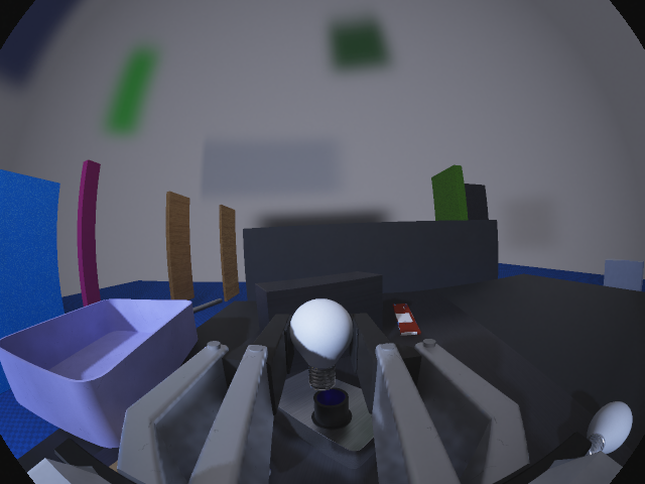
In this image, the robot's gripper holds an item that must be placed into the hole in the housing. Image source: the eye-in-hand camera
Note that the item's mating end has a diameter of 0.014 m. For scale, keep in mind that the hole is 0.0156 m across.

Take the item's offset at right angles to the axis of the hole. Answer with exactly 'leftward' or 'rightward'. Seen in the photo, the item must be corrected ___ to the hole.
rightward
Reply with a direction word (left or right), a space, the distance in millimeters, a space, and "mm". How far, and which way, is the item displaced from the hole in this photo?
left 4.2 mm
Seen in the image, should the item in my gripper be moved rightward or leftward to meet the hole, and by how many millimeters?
Rightward, 4.2 mm
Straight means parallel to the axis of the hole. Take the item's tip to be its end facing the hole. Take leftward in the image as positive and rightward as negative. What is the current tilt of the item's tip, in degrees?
2°
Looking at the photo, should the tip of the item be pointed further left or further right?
It should be pointed further right.
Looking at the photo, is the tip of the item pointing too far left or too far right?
It's pointing too far left.
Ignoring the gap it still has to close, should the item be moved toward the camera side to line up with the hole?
No
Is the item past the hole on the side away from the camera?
No
